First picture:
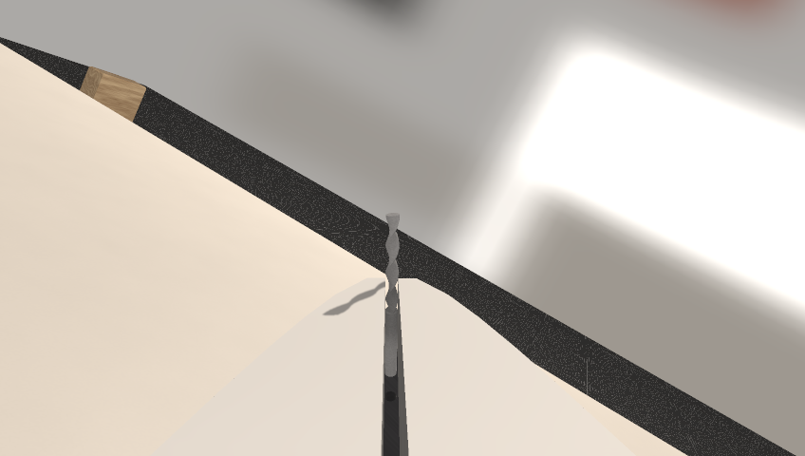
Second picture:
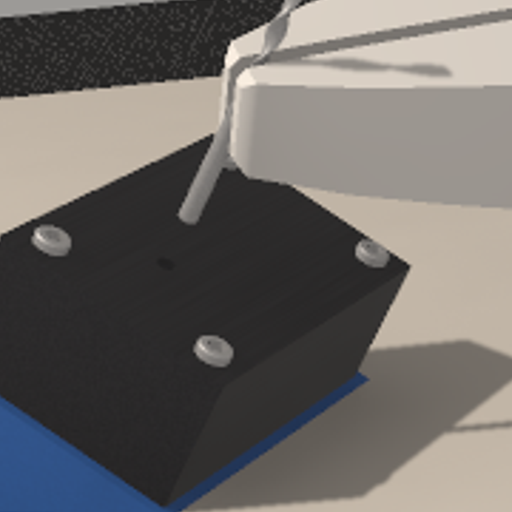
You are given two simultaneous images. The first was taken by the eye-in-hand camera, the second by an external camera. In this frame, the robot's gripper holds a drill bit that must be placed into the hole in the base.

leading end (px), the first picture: (390,373)
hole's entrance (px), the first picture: (390,396)
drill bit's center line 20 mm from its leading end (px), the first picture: (391,314)
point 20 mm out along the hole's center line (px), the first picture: (391,341)
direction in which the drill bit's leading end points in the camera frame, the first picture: [-0.02, 0.84, 0.54]
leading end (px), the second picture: (187,219)
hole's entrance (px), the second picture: (166,264)
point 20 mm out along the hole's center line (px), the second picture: (216,159)
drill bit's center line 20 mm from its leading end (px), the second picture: (237,112)
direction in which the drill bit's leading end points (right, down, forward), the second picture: [-0.46, 0.79, 0.40]
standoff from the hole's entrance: 8.6 mm
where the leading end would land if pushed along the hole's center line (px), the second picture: (165,263)
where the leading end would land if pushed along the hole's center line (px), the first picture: (390,396)

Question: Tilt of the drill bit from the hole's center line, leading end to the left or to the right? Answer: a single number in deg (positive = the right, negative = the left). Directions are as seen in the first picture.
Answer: 0

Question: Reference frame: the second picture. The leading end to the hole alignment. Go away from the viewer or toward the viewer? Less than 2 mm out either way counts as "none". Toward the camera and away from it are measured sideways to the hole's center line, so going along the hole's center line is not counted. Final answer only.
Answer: none

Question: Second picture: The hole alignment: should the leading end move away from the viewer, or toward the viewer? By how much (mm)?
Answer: 0.1 mm away
